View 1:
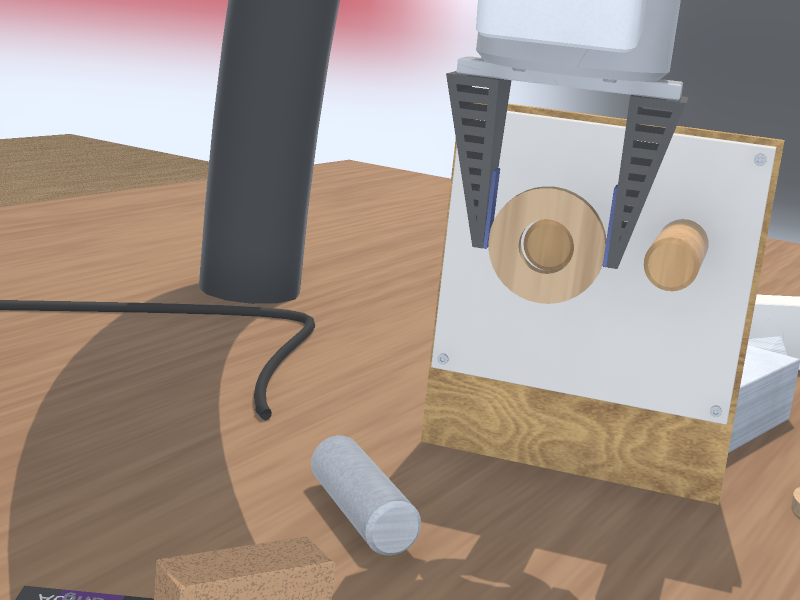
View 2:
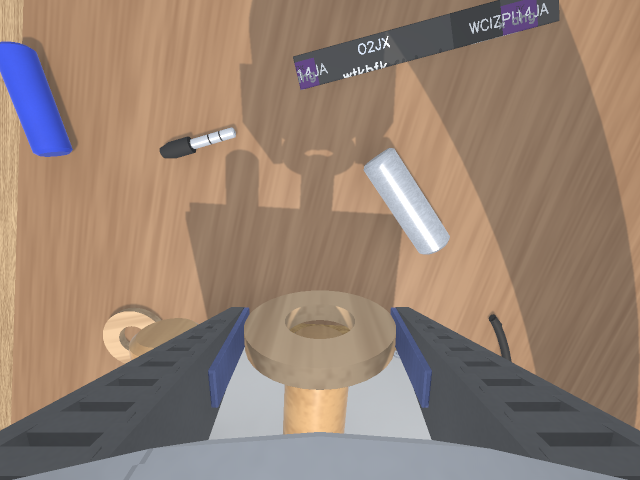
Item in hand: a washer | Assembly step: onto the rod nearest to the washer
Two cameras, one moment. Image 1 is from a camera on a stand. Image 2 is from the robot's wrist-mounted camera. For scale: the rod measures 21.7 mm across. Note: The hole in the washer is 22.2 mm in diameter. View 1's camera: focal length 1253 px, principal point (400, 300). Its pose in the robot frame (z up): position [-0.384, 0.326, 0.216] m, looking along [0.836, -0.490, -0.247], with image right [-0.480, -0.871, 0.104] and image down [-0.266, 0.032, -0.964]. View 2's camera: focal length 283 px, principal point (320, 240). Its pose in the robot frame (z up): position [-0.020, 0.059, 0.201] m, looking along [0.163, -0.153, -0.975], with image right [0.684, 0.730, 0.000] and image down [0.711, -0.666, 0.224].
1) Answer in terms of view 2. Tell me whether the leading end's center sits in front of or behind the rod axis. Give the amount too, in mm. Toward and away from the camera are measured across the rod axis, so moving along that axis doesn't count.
1 mm in front
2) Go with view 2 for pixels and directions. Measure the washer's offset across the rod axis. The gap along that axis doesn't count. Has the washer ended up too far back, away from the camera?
No
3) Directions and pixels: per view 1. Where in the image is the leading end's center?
(548, 243)
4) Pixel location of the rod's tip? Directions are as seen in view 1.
(548, 245)
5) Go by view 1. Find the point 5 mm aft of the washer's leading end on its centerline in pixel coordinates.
(546, 246)
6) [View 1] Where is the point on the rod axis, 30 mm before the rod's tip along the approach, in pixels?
(533, 258)
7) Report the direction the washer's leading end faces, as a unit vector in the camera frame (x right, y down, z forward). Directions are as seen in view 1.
[0.25, -0.22, 0.94]
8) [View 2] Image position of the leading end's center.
(319, 337)
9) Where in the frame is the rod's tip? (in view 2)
(319, 339)
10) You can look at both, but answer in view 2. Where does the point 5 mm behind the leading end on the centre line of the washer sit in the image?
(319, 323)
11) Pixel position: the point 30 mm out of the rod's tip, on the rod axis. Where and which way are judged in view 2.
(325, 251)
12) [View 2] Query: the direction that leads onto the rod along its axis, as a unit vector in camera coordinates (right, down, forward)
[-0.06, 0.97, 0.22]
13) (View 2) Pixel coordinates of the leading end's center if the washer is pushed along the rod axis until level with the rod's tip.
(319, 341)
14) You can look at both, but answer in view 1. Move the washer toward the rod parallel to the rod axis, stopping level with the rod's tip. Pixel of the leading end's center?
(548, 243)
